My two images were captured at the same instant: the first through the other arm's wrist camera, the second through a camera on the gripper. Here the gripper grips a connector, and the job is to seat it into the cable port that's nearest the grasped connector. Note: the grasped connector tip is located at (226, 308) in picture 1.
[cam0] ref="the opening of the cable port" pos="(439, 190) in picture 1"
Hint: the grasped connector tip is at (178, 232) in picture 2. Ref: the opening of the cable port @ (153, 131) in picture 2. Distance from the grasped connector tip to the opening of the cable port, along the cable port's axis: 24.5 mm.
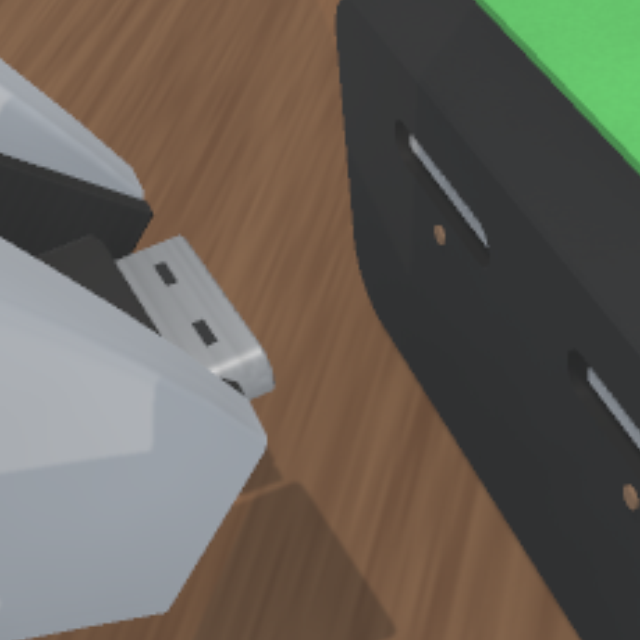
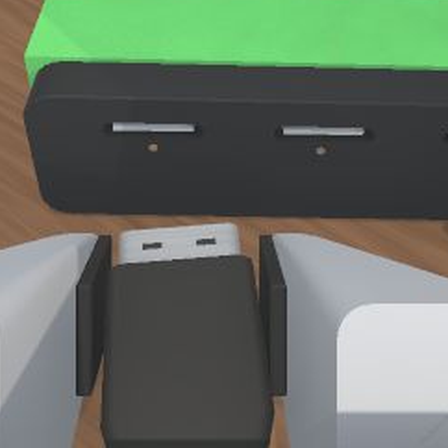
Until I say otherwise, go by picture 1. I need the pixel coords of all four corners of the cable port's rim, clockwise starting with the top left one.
(393, 111), (487, 233), (489, 278), (396, 152)
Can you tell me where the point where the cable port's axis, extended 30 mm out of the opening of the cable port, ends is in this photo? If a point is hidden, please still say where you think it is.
(148, 273)
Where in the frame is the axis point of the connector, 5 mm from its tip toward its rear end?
(176, 328)
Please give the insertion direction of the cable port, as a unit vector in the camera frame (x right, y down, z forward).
[0.93, -0.24, 0.28]
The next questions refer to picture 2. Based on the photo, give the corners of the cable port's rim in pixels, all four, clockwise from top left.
(101, 122), (204, 124), (203, 140), (102, 138)
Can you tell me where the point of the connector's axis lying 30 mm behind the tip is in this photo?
(188, 413)
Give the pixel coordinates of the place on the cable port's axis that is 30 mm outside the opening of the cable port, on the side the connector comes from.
(142, 254)
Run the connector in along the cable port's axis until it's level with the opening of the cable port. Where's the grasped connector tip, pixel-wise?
(181, 135)
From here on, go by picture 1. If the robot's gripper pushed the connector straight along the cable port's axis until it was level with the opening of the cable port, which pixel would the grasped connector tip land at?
(467, 236)
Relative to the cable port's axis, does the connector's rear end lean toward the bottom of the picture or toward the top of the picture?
down
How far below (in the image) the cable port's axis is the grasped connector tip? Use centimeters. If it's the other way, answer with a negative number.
0.5
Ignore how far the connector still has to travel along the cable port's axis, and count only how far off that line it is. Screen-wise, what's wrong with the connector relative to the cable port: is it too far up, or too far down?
It's too far down on the screen.
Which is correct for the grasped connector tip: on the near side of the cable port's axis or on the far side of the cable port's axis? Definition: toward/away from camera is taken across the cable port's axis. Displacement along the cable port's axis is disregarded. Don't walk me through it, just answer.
near side
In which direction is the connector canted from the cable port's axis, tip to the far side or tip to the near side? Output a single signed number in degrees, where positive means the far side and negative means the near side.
1
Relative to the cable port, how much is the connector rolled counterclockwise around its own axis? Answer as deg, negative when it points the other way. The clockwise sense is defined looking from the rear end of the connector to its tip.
2
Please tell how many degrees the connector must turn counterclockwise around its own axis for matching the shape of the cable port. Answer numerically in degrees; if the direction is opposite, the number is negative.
-2
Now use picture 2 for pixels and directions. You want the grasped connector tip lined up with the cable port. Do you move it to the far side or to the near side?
near side
